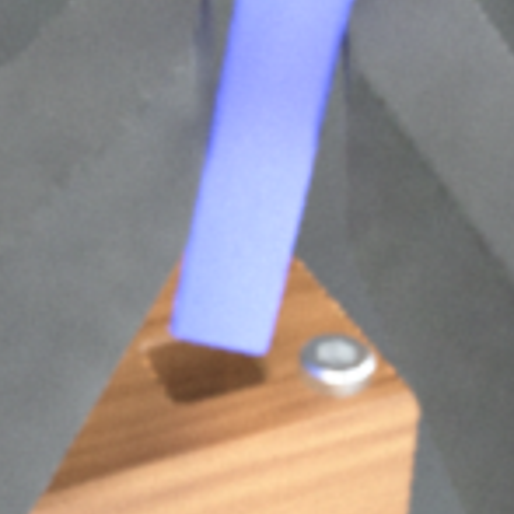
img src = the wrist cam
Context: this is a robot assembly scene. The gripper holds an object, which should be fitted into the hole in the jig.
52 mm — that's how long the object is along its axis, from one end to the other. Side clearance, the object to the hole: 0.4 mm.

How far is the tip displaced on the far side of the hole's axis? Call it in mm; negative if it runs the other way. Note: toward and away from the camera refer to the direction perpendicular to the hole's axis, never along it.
-3.8

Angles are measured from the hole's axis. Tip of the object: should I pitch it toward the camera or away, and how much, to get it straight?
Toward, 6°

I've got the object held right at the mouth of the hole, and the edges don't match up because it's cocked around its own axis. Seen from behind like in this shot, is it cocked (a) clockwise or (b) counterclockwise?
a

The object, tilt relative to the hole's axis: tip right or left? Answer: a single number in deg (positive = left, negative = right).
8

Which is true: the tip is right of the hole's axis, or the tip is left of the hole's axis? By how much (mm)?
Right, 1.4 mm
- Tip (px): (223, 312)
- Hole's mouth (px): (204, 361)
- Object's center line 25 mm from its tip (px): (279, 60)
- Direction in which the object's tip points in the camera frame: [-0.20, 0.88, 0.44]
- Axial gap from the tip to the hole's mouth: 7.9 mm
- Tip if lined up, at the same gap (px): (207, 286)
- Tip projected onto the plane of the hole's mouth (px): (219, 389)
